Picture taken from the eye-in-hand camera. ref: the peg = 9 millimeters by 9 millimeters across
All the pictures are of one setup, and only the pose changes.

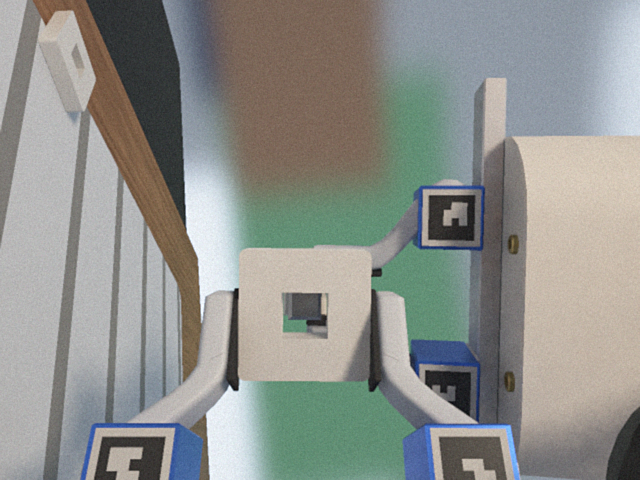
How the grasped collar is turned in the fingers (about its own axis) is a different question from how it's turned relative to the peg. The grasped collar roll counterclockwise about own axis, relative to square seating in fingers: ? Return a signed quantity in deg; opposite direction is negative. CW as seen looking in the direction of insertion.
0.0
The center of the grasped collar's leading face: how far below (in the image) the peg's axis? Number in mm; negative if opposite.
0.0
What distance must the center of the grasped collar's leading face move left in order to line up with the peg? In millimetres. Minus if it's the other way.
0.0
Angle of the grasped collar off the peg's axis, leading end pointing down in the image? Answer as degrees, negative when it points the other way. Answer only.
0.0
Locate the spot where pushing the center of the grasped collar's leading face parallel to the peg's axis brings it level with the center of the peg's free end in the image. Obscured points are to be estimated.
(304, 303)
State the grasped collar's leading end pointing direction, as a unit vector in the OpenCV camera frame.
[-0.03, -0.04, 1.00]

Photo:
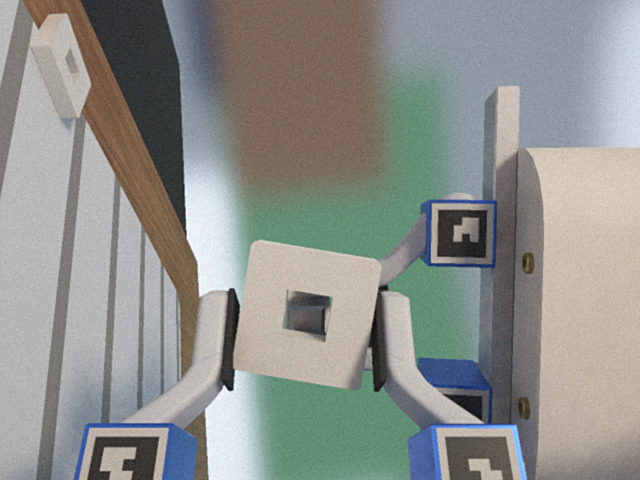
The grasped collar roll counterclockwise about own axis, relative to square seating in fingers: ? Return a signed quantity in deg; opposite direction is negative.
-8.7
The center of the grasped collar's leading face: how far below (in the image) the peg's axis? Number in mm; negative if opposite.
-4.0
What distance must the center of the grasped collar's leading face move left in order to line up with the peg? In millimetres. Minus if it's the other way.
-0.1
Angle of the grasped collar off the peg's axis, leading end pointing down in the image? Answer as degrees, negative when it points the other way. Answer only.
0.0
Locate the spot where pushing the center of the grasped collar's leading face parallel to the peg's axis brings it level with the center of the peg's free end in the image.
(307, 308)
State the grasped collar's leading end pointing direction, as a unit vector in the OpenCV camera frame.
[0.01, -0.03, 1.00]

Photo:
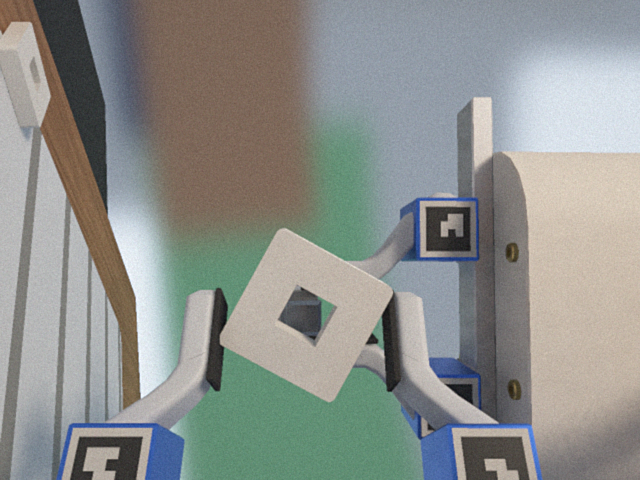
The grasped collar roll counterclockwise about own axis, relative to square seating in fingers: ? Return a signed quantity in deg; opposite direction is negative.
-28.2
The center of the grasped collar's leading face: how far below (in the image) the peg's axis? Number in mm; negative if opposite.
-2.4
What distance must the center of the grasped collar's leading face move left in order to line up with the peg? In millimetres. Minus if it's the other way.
-0.3
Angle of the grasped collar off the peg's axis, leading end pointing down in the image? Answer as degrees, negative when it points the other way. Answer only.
-5.1
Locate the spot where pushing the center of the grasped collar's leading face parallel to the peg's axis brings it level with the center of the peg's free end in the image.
(303, 309)
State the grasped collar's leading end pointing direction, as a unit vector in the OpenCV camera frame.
[-0.03, -0.04, 1.00]

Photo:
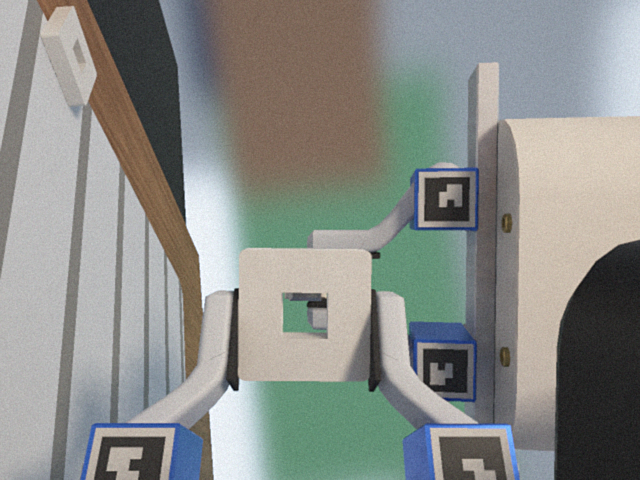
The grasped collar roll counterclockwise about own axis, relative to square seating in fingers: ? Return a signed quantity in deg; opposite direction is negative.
0.0
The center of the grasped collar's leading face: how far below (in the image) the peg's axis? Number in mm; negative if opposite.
4.6
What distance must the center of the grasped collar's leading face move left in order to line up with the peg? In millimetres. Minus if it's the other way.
-0.1
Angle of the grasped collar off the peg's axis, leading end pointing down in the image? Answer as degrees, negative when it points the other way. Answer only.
0.0
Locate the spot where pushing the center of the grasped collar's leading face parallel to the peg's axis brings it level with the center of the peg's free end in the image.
(305, 301)
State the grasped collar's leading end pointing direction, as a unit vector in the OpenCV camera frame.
[-0.03, -0.04, 1.00]

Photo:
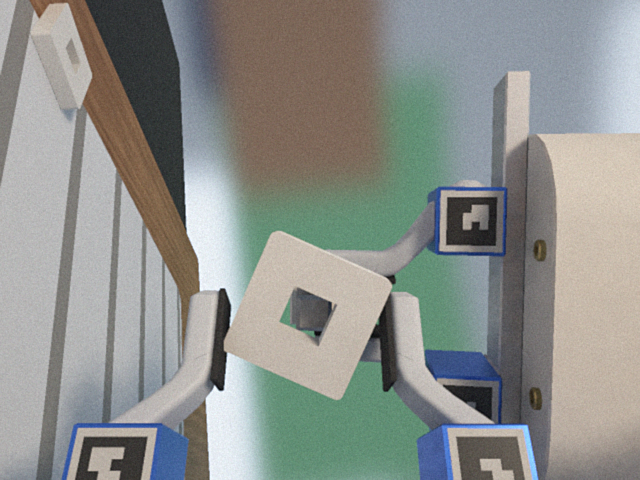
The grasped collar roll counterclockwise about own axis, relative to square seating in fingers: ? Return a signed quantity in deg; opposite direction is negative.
-23.2
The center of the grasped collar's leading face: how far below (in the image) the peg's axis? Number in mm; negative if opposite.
-1.0
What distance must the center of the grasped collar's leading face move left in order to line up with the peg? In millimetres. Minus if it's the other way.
-1.6
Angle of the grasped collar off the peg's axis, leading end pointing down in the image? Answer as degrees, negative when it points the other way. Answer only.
-0.8
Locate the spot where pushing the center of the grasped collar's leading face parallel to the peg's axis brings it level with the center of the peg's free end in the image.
(307, 310)
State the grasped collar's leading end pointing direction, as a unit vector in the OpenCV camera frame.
[0.01, -0.05, 1.00]

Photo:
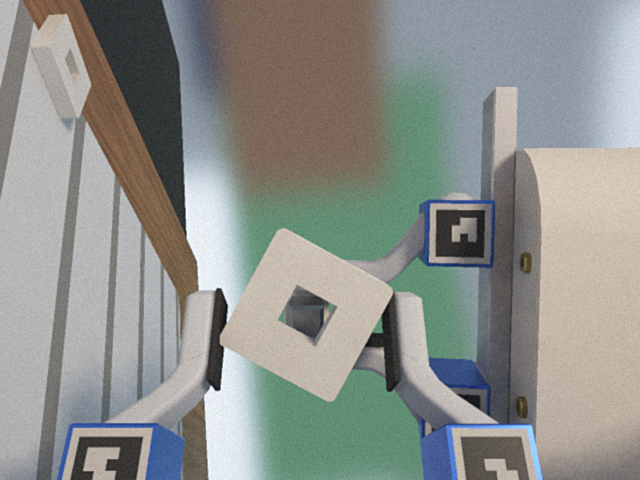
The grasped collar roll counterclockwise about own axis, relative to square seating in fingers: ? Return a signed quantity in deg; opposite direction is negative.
-27.9
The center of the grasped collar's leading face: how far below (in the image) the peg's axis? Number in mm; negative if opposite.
-4.0
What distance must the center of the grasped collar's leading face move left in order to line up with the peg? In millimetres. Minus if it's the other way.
-0.1
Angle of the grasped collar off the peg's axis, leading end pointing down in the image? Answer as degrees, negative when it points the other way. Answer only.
0.0
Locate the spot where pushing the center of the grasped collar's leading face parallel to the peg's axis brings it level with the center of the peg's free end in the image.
(306, 307)
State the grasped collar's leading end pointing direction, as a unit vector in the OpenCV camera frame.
[-0.03, -0.04, 1.00]

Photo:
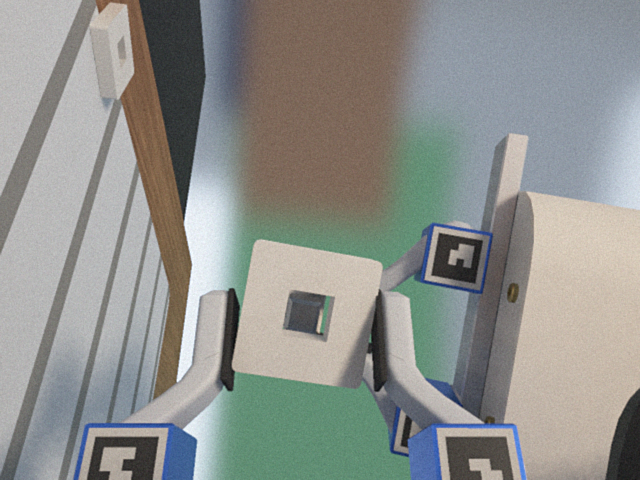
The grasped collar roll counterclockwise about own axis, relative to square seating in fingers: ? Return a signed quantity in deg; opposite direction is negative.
-9.7
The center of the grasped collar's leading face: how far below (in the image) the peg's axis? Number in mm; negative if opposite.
-3.2
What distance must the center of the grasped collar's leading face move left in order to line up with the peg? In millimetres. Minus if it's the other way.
0.7
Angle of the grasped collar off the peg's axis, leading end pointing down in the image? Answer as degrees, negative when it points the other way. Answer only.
-3.1
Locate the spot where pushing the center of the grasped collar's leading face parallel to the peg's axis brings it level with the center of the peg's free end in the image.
(305, 305)
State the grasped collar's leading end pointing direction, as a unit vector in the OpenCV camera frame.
[-0.12, -0.03, 0.99]

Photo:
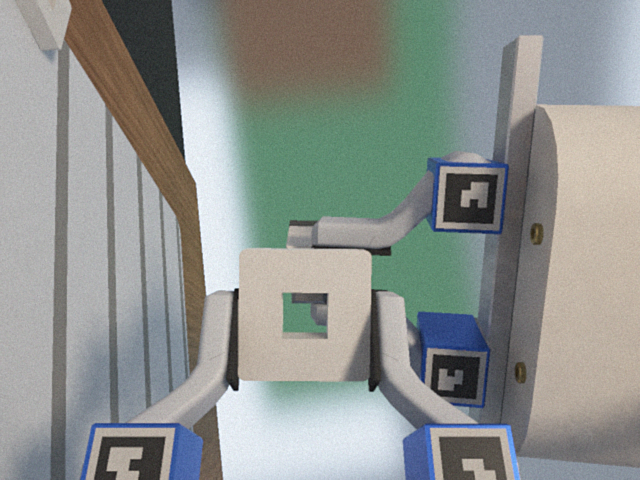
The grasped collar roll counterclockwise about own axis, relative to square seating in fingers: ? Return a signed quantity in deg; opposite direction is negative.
0.0
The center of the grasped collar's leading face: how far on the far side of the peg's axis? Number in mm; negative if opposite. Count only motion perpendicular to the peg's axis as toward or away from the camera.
4.5
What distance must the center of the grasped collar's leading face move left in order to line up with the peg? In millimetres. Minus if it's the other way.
-1.1
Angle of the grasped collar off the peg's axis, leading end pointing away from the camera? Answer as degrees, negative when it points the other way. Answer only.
10.6
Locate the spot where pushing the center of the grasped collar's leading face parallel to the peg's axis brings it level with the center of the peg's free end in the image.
(304, 305)
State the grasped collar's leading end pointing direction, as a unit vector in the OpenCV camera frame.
[-0.03, -0.04, 1.00]
